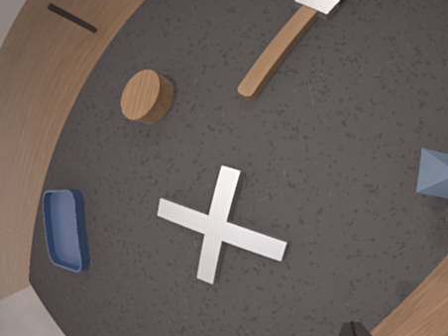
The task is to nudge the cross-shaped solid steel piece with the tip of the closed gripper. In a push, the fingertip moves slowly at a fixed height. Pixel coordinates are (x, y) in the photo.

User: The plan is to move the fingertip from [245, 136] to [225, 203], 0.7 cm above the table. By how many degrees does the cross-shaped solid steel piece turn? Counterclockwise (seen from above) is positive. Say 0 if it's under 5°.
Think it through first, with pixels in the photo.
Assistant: In the photo, it goes mostly down.
The center of mass is at [217, 227].
The push's line passes through the center of mass.
Pushing down, through the center of mass, slides it with almost no turn.
Answer: 0
